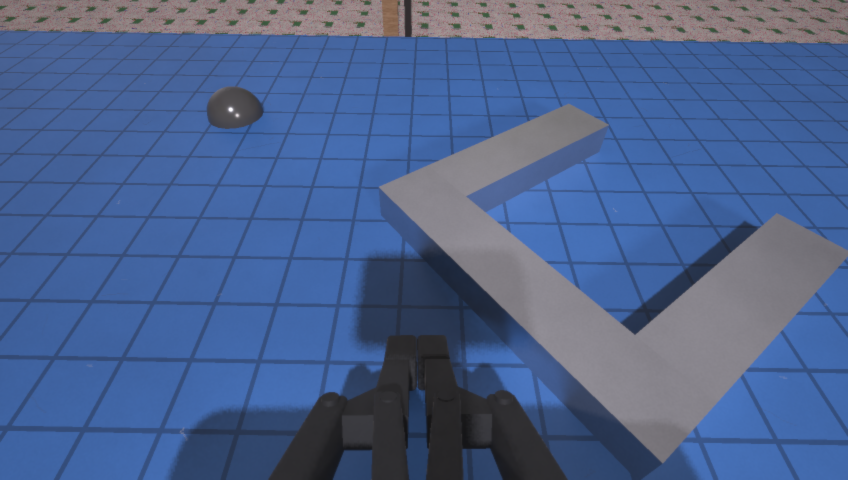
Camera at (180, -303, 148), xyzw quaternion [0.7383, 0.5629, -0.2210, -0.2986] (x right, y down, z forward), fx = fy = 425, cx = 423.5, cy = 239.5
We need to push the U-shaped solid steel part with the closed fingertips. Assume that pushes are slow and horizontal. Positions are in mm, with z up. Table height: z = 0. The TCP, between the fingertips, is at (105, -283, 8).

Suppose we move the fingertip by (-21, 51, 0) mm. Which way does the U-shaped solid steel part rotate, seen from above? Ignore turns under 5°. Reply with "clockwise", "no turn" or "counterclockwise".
no turn
